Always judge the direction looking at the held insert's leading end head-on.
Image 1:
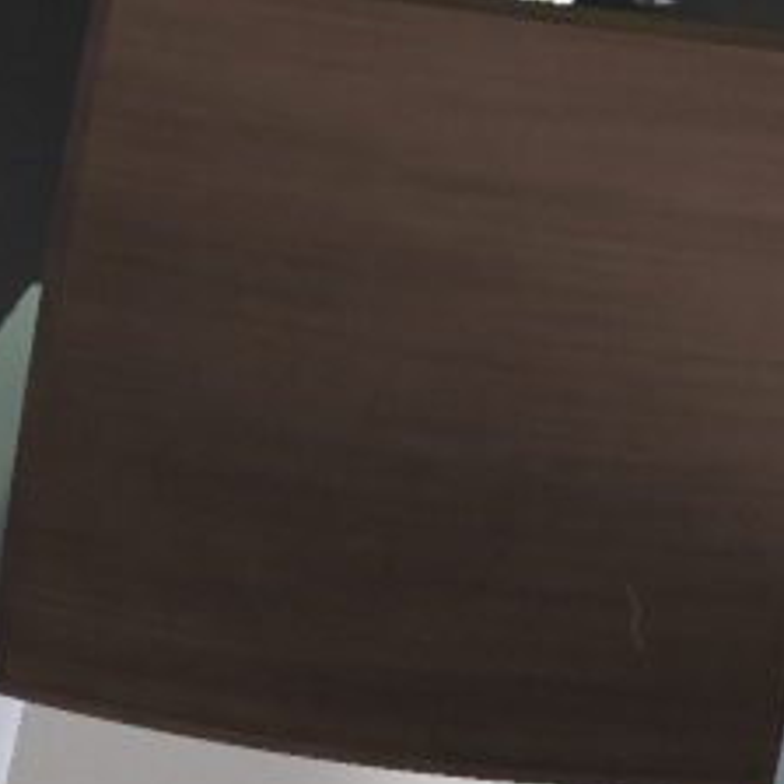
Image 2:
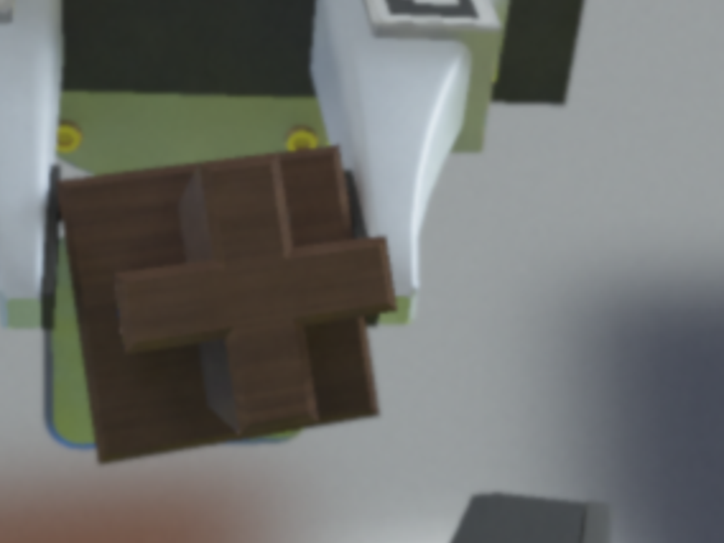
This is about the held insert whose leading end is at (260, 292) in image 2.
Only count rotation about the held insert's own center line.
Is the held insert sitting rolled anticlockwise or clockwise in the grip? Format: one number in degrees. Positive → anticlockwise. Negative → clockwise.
8
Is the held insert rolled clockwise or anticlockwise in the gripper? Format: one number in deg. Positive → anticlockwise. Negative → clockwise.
8
